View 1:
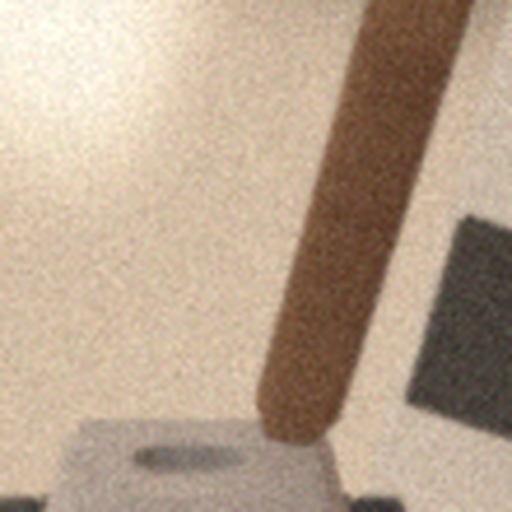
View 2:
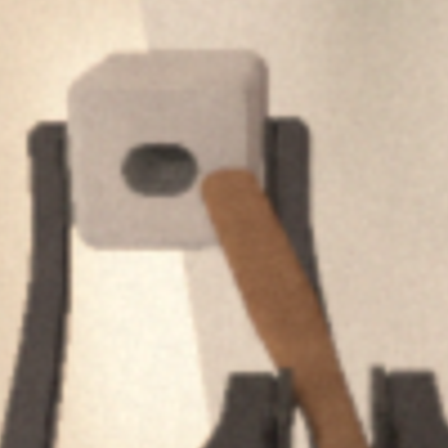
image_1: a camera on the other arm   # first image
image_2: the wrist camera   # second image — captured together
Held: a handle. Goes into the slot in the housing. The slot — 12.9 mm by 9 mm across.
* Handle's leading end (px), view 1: [288, 436]
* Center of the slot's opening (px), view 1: [188, 458]
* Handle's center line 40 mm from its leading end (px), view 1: [393, 89]
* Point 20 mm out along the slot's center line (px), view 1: [188, 282]
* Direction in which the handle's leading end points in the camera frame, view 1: [-0.22, 0.80, 0.55]
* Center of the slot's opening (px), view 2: [160, 170]
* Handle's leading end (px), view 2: [225, 178]
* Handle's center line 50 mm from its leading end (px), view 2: [284, 312]
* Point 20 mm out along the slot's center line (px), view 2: [146, 192]
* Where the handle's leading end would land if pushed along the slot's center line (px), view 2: [226, 175]
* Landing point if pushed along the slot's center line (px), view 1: [288, 461]
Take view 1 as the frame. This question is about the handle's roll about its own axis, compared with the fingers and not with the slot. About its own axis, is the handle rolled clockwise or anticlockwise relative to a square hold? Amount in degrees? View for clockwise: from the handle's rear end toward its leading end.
Anticlockwise, 3°
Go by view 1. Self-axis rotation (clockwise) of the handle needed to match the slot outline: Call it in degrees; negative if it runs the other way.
+4
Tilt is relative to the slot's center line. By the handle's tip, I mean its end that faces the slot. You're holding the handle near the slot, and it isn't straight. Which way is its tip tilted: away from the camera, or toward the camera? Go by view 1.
away
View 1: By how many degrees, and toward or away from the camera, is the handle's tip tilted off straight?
11 degrees, away from the camera.
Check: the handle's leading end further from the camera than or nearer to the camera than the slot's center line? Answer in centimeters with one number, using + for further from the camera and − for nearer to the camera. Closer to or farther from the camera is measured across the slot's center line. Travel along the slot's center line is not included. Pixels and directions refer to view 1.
-0.1
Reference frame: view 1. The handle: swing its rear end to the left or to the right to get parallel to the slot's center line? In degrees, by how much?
Left, 13°
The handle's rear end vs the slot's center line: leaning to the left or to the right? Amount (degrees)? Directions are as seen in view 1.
Right, 13°
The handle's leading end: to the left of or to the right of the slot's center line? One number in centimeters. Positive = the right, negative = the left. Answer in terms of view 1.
+1.1
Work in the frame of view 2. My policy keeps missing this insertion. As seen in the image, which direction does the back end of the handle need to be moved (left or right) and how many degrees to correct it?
Left, 13 degrees
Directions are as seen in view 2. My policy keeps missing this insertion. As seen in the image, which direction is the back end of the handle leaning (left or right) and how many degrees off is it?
Right, 13 degrees
